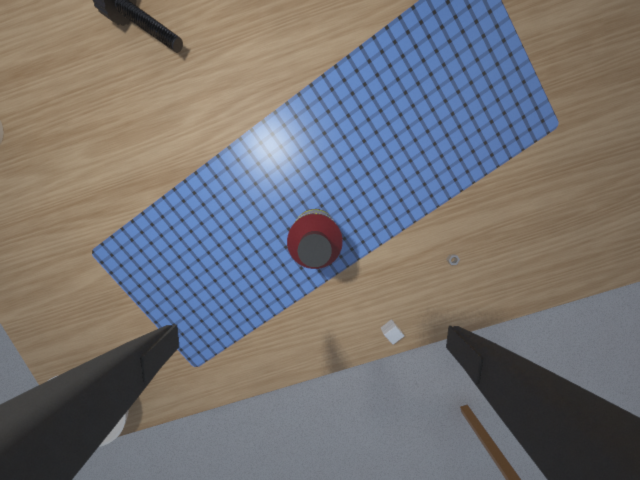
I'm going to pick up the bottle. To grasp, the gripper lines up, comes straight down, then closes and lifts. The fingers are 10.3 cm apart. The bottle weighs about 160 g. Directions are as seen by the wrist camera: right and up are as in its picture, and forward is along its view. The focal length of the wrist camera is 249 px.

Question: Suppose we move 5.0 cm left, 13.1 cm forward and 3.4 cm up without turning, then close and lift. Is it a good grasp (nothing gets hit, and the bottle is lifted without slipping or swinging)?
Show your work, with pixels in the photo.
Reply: Open fingertips: (205, 242) and (318, 243)
Their height above the table: 9.6 cm
Way in: a finger hits the bottle at (319, 243).
Answer: No
